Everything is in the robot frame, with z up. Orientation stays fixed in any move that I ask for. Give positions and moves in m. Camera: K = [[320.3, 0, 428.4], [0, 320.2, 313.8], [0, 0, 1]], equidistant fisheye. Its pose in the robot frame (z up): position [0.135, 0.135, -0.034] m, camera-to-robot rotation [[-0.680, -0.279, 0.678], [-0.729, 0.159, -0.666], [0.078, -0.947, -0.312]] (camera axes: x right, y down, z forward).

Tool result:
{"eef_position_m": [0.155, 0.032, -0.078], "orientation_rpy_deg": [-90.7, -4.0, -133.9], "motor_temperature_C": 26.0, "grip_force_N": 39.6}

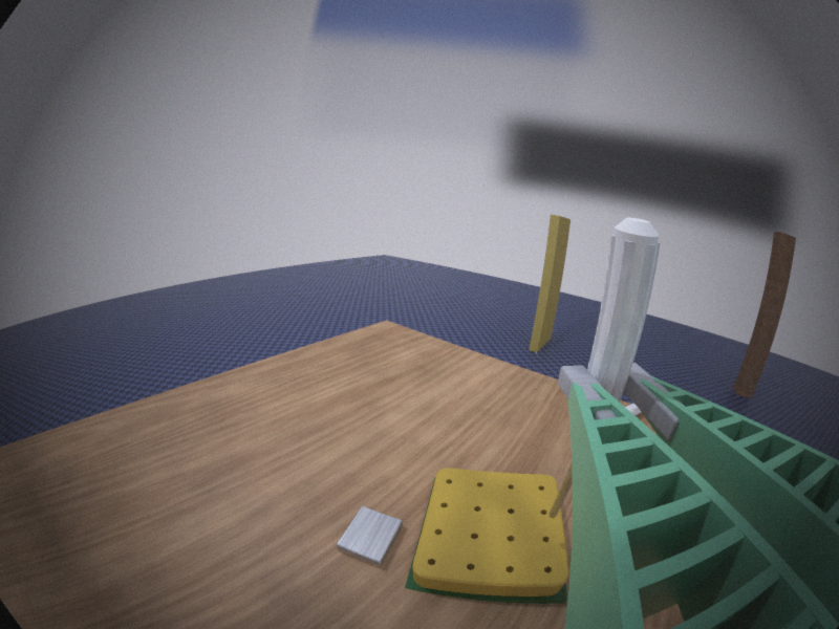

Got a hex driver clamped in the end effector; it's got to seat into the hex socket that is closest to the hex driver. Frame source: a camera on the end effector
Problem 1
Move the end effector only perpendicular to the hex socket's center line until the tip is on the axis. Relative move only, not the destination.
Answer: [-0.002, 0.000, 0.000]
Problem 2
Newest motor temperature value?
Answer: 26.0 C
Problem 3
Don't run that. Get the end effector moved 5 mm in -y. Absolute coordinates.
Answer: [0.155, 0.027, -0.078]
